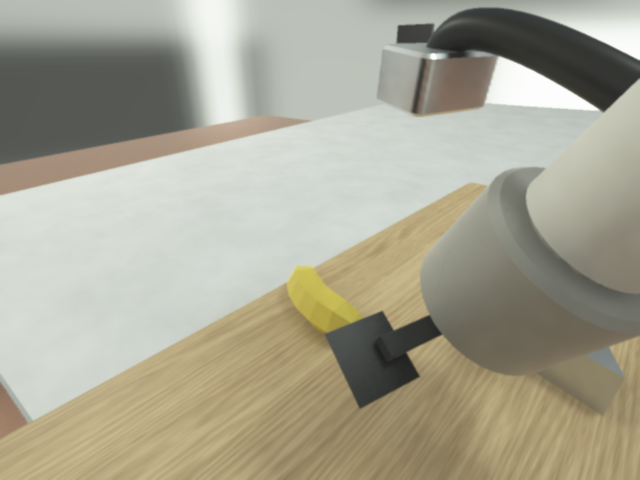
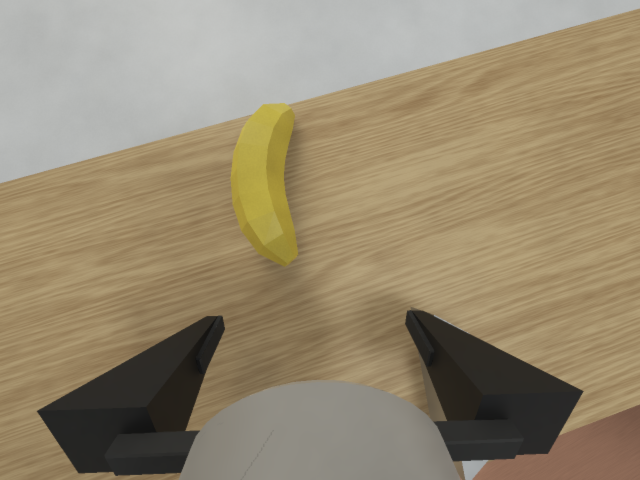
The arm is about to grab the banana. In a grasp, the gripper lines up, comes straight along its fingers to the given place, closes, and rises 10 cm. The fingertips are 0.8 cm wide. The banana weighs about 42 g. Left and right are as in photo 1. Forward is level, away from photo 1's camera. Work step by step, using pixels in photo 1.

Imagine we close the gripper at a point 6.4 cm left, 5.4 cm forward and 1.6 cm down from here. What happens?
Open fingertips: [259, 324] and [364, 286]
Their height above the table: 0.8 cm
Way in: clear.
The fingers overlap it by 2.3 cm from their tips.
Width at the pads: 3.0 cm
Once gripped, the pads press on it head-on.
Weight: about 42 g
Center of mass: [319, 301]
The pads can hold that.
Answer: It's held firmly, and lifts cleanly.
